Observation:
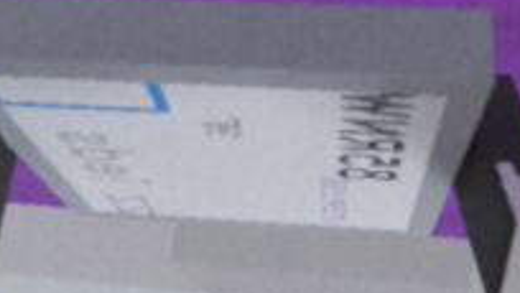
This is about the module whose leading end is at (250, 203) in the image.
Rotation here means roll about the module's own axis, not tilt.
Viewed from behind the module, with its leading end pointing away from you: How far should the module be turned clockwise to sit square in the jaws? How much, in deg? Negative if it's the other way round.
-5

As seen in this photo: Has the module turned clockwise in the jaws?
yes

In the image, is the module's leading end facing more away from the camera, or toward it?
away

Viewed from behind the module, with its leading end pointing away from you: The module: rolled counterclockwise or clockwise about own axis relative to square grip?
clockwise

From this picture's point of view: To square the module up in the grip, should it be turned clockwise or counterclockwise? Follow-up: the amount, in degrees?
counterclockwise, 5°
